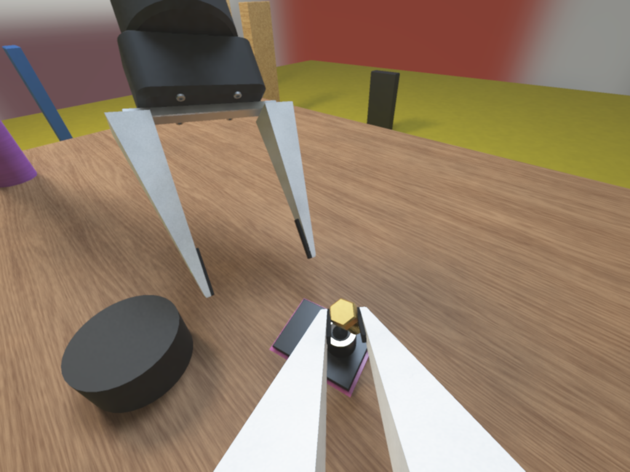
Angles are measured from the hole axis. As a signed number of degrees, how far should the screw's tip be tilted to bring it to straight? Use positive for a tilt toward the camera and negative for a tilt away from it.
+10°
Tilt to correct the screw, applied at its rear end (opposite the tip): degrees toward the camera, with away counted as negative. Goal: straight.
-10°
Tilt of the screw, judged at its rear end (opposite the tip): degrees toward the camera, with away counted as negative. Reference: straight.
10°
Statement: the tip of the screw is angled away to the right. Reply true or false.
true
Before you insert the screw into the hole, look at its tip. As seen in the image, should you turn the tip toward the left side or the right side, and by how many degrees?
The left side, 14 degrees
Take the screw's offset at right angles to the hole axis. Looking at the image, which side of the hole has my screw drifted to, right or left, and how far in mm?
Right, 9 mm
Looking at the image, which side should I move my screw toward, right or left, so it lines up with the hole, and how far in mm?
Left, 9 mm
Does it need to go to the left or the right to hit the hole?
left
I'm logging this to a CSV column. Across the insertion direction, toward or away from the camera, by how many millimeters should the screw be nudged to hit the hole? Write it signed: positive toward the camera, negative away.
-3
